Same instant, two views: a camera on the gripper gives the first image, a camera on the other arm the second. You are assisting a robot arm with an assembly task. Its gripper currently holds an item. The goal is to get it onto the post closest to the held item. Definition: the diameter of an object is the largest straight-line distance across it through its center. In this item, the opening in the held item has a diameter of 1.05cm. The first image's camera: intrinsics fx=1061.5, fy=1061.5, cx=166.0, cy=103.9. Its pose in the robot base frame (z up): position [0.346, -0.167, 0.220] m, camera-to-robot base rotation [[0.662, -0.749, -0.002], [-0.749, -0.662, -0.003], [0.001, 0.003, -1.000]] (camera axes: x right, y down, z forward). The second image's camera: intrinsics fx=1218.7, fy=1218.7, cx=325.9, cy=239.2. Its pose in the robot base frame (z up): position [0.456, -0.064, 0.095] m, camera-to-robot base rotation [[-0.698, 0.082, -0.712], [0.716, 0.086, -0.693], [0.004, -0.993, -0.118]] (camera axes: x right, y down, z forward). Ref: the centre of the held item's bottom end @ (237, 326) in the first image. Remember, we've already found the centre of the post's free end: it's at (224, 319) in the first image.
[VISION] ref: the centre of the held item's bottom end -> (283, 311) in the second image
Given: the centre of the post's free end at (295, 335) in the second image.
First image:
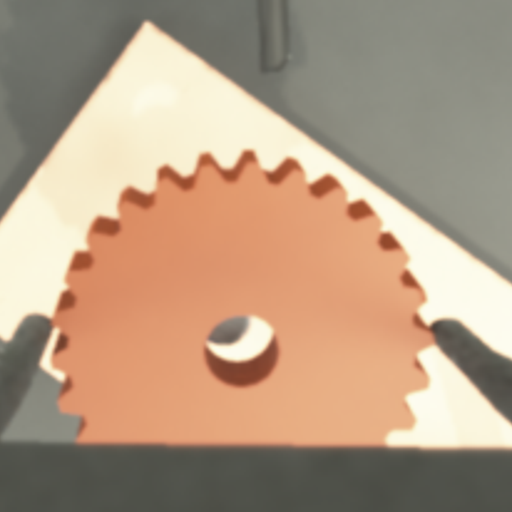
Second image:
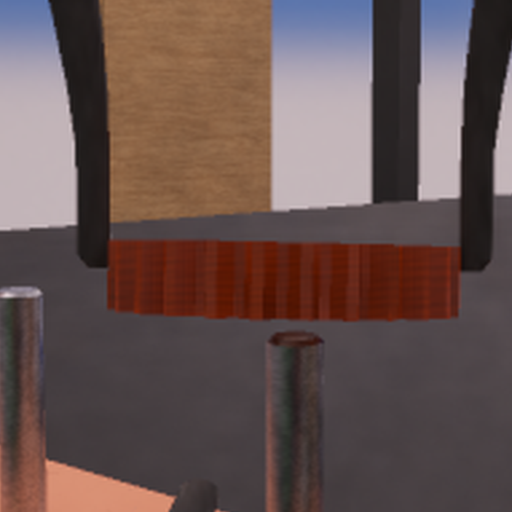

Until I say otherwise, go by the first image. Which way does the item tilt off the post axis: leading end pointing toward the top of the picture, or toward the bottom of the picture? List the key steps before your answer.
Leading end at (237, 326)
10 mm back along its center line: (241, 350)
If it were straight, that would be at (242, 341)
The difference has a component of 9.5 px toward the bottom of the picture
At about 7.14 px/mm, that's 9.5 / 7.14 = 1.3 mm
Its rear end leans asin(1.3 / 10) = 7° that way, so its leading end points toward the top of the picture
So: Up
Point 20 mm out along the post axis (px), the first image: (232, 350)
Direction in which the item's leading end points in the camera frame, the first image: [0.01, -0.14, 0.99]
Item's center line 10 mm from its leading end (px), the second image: (285, 246)
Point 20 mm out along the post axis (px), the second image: (295, 206)
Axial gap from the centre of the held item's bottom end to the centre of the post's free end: 3.7 mm
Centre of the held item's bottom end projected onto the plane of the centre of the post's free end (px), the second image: (283, 335)
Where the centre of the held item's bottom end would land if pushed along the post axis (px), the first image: (235, 320)
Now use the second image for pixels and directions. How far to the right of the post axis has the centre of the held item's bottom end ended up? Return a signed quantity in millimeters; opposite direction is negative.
-1.7
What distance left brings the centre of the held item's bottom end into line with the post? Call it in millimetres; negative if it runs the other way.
-1.7
